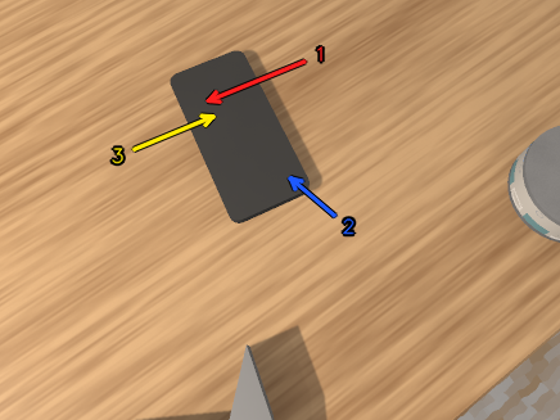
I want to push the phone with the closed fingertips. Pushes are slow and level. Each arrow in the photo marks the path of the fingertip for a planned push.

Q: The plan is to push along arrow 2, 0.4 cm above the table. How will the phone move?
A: It slides along with almost no turn.
